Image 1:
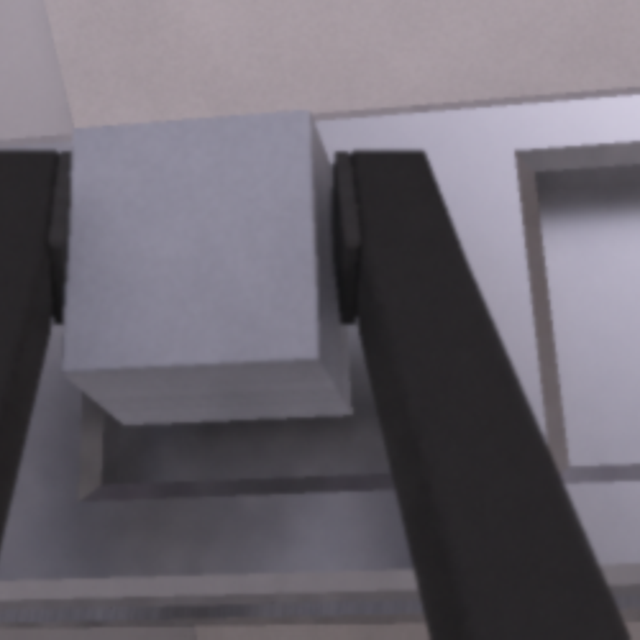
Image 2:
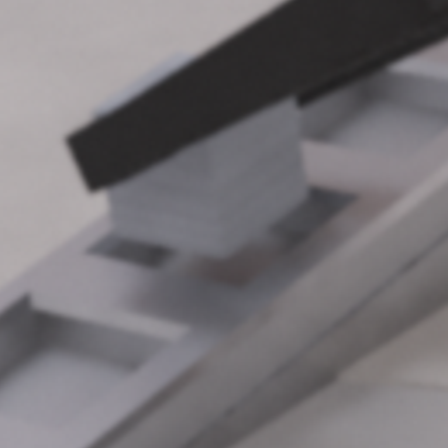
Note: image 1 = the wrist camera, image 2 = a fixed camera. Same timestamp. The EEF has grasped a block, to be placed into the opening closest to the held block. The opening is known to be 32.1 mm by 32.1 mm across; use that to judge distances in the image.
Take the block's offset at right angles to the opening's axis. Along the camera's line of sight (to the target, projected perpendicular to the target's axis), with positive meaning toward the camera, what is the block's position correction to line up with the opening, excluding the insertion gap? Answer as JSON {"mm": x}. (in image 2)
{"mm": 1.2}
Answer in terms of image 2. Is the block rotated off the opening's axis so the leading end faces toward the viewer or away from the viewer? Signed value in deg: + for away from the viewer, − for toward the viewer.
-0.3
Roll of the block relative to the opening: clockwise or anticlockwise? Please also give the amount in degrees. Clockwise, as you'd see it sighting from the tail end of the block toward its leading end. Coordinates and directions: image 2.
0.0°
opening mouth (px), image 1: (238, 324)
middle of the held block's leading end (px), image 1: (235, 304)
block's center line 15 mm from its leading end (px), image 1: (208, 265)
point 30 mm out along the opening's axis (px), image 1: (178, 243)
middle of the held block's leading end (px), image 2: (211, 216)
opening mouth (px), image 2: (221, 223)
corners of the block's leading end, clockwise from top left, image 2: (113, 236), (198, 175), (309, 196), (225, 259)
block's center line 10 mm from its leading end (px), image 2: (203, 165)
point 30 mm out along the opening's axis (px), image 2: (195, 70)
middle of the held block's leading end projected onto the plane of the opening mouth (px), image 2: (212, 222)
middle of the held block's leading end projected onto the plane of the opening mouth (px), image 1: (237, 307)
